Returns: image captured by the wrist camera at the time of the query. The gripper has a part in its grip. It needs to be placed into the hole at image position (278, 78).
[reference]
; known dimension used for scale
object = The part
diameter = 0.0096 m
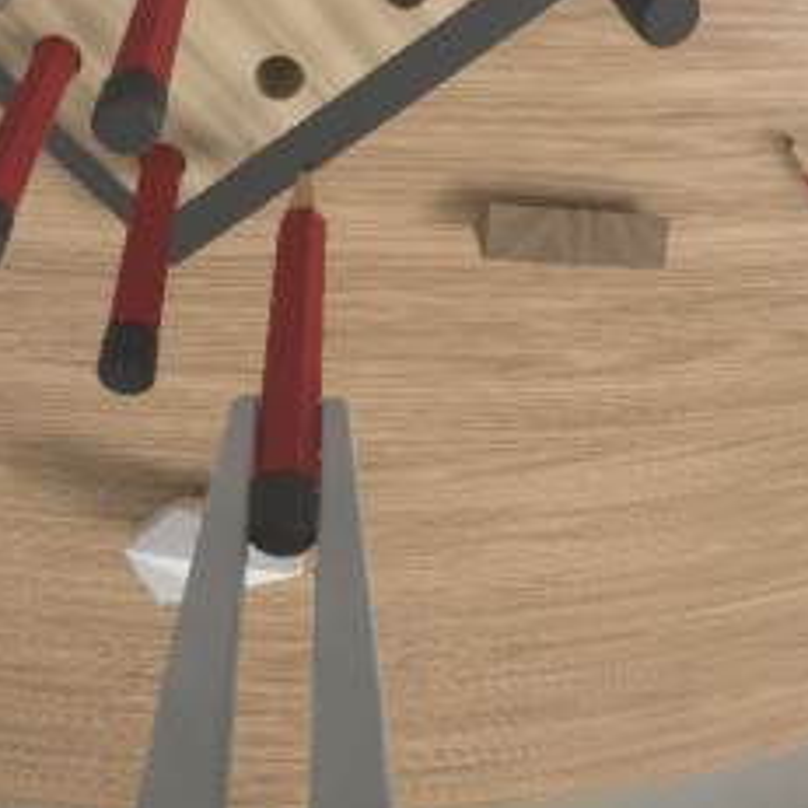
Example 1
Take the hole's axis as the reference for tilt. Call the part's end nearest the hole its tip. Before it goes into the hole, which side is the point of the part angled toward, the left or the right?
It's angled toward the right.

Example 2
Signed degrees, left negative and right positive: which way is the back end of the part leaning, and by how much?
-5°

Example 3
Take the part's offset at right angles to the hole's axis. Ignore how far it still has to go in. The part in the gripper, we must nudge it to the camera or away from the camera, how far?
To the camera, 20.6 mm.

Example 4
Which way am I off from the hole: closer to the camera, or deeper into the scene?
Deeper into the scene.

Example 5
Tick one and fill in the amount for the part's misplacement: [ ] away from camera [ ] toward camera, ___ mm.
Away from camera, 20.6 mm

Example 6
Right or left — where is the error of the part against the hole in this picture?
Right

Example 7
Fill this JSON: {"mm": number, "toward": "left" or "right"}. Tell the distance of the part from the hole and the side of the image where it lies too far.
{"mm": 5.2, "toward": "right"}

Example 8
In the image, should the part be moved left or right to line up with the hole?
Left
